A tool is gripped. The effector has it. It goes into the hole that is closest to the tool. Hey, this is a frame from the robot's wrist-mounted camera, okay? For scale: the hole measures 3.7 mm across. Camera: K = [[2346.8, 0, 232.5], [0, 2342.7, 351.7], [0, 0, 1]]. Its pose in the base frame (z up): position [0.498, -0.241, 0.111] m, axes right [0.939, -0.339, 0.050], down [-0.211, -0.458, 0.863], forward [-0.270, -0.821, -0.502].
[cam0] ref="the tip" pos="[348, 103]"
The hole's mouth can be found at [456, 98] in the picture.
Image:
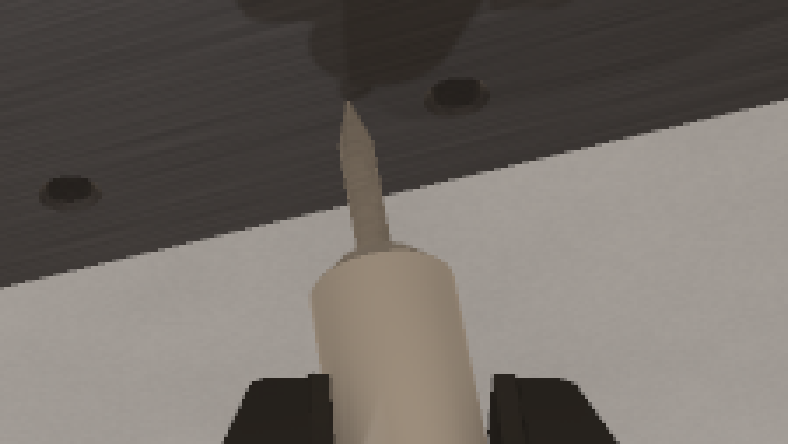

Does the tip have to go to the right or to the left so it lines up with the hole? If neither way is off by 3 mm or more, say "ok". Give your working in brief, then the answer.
Tip at [348, 103], hole at [456, 98]
Gap along the axis ≈ 0.2 mm
Pushed straight in, it lands at [347, 101]
Its miss has a component of 108.6 px to the left
Scale that way ≈ 13.98 px/mm
Offset = 108.6 / 13.98 = 7.8 mm
So: Right
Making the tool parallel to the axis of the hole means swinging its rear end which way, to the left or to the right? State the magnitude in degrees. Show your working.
Tip at [348, 103]
20 mm back along its center line: [391, 342]
If it were straight, that would be at [370, 343]
The difference has a component of 21.1 px to the right
At about 14.86 px/mm, that's 21.1 / 14.86 = 1.4 mm
Its rear end leans asin(1.4 / 20) = 4° that way, so its tip points to the left
So: Left, 4°
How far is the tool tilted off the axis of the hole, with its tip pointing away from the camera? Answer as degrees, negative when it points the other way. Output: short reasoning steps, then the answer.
Tip at [348, 103]
20 mm back along its center line: [391, 342]
If it were straight, that would be at [370, 343]
The difference has a component of 1.8 px further from the camera
At about 7.44 px/mm, that's 1.8 / 7.44 = 0.2 mm
Its rear end leans asin(0.2 / 20) = 1° that way, so its tip points nearer to the camera
So: -1
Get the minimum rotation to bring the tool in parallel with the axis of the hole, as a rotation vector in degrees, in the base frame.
[-2, -4, 0]
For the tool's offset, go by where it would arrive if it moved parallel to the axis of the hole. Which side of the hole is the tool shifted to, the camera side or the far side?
The camera side, 1.1 mm.
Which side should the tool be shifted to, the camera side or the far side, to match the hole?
The far side, 1.1 mm.
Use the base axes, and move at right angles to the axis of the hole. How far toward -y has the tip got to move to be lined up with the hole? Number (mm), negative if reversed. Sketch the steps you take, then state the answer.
Move to the right ≈ 7.8 mm, along [0.98, -0.22, 0.00]
Move further from the camera ≈ 1.1 mm, along [-0.22, -0.98, 0.00]
y: 7.8 × -0.22 + 1.1 × -0.98 = -2.8 mm
So: 2.8
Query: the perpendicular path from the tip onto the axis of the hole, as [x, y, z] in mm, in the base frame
[7.3, -2.8, 0.0]
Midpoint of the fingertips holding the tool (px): [409, 402]
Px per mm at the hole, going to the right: 14.0
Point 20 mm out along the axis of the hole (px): [485, 337]
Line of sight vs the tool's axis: 55°
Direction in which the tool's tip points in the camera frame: [-0.12, -0.86, 0.50]
